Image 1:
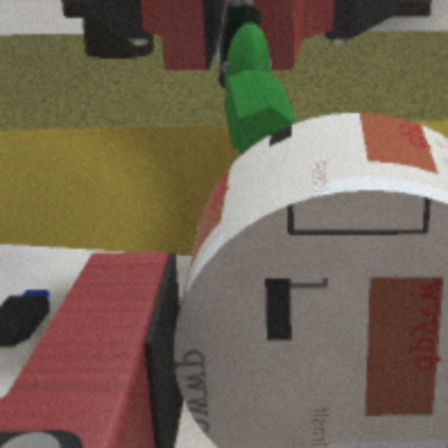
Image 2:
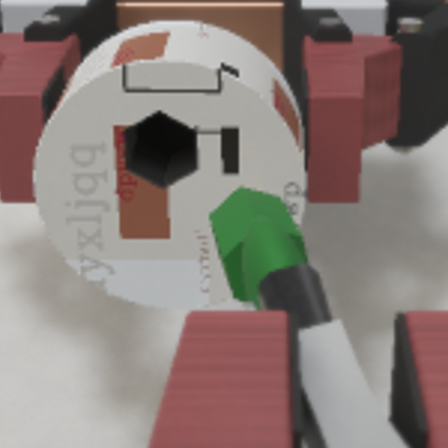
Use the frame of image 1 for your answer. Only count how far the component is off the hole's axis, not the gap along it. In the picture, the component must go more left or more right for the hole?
More right
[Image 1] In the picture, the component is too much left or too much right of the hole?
Too much left
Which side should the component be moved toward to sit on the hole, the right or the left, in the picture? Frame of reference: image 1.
right
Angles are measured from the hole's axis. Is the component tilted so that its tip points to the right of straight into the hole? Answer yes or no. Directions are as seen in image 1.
yes
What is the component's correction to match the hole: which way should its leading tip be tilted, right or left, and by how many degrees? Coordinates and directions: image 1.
Left, 10 degrees
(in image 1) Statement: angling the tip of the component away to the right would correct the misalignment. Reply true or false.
false
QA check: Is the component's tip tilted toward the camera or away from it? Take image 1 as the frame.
The tip is tilted 6° away from the camera.
